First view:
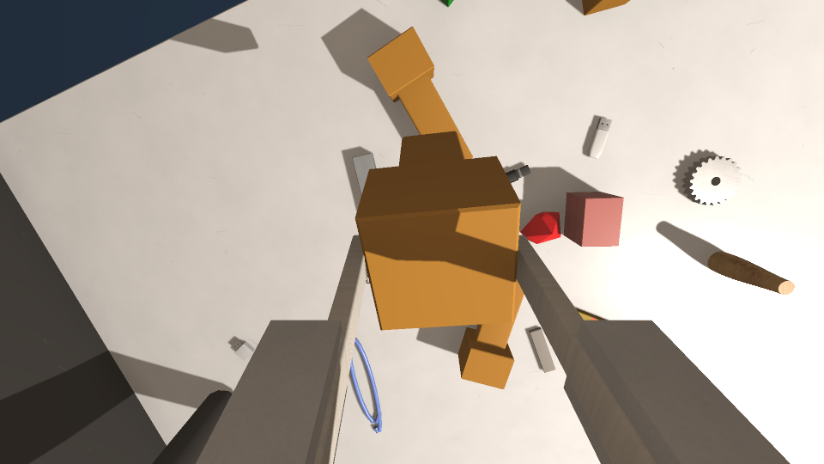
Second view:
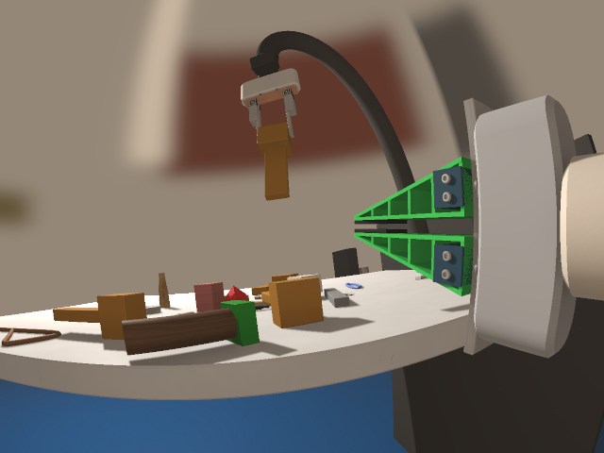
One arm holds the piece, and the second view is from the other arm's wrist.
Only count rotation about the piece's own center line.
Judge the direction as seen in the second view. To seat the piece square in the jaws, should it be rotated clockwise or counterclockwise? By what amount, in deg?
counterclockwise, 7°
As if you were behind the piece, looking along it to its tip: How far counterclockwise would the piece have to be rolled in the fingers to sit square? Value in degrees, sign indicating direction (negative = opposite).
-7
